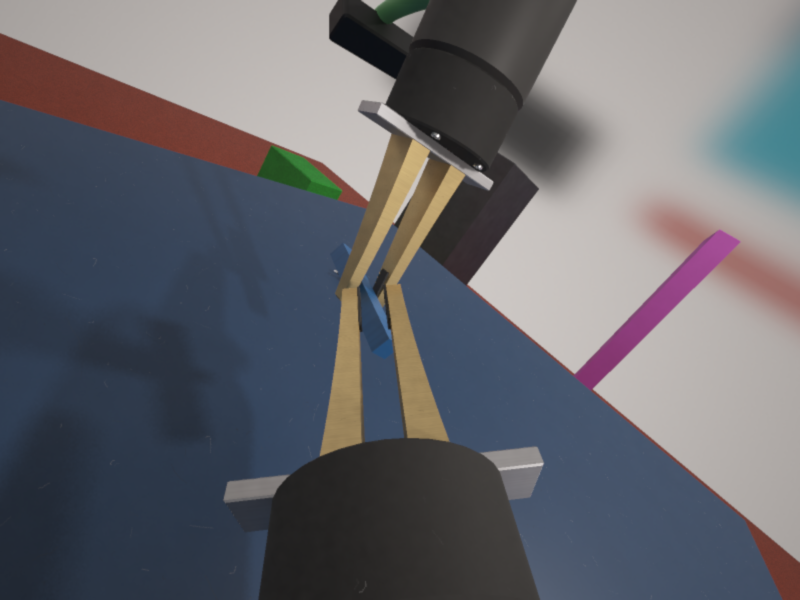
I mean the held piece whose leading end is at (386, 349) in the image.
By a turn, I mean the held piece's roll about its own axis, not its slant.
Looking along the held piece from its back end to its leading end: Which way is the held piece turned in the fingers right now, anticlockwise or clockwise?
Anticlockwise

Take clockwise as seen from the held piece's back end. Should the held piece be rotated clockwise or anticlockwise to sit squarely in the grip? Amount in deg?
17 degrees clockwise
